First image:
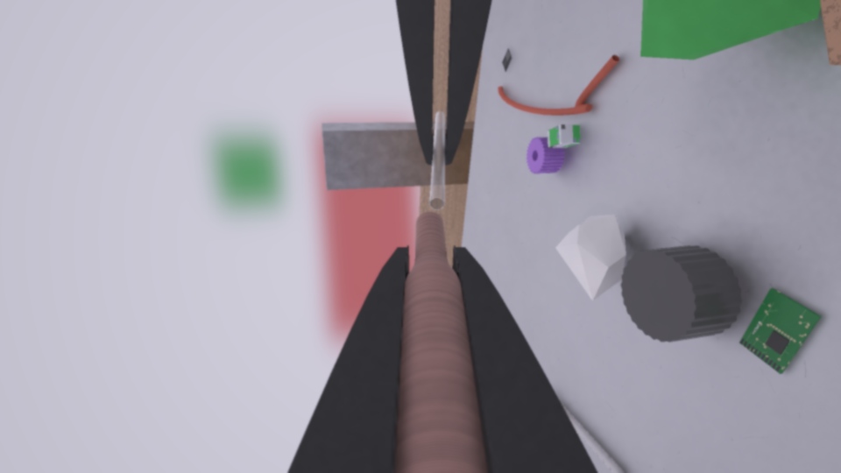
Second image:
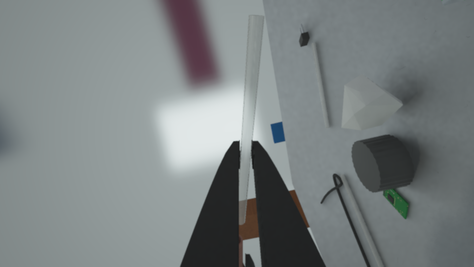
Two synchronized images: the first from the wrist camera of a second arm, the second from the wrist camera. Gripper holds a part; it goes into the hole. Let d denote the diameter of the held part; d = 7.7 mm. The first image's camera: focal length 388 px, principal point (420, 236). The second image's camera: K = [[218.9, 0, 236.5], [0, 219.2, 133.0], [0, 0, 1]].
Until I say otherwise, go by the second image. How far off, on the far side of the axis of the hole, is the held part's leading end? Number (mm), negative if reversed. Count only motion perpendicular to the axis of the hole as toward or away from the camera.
0.9
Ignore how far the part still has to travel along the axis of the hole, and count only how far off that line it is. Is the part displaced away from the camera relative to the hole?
Yes
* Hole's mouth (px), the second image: (235, 239)
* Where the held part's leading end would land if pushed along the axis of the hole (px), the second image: (240, 238)
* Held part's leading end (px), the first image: (436, 203)
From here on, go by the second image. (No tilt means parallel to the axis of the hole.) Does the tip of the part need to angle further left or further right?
Further right
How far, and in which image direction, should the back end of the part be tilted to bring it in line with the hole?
3° to the left
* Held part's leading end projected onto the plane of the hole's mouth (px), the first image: (438, 225)
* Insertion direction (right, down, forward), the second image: [0.01, 0.89, 0.47]
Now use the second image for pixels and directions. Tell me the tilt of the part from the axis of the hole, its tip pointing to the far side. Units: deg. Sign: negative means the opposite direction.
3
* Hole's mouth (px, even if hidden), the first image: (429, 223)
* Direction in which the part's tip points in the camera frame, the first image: [-0.05, 0.55, -0.83]
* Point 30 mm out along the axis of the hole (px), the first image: (428, 196)
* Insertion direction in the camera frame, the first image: [0.00, 0.50, -0.86]
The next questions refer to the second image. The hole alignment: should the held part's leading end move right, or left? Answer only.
Left
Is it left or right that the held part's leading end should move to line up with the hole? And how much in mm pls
Left, 4.2 mm
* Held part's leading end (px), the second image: (240, 220)
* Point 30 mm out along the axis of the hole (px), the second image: (235, 216)
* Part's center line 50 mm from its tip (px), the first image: (438, 164)
